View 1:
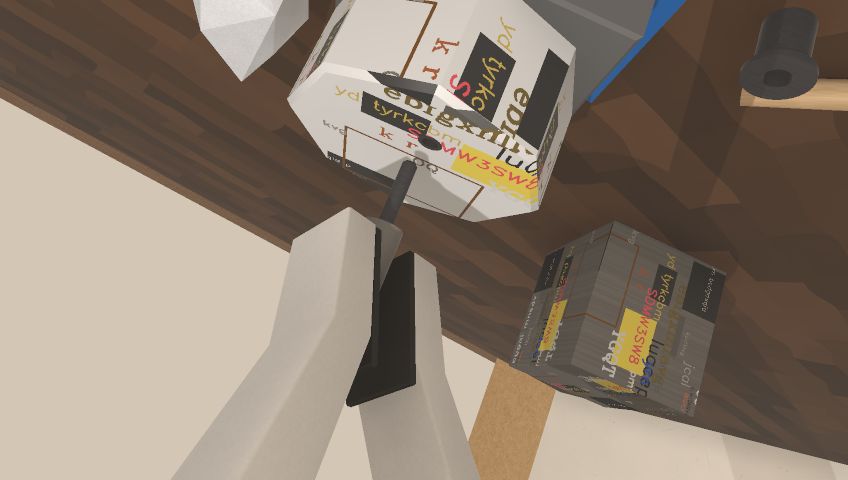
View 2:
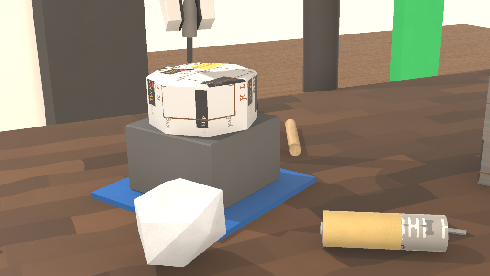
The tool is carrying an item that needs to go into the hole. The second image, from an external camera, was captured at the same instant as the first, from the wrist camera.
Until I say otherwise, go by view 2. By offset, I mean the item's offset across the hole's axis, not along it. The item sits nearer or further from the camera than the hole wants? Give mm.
Nearer, 3.7 mm.

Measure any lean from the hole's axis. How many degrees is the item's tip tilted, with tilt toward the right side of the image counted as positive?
-2°
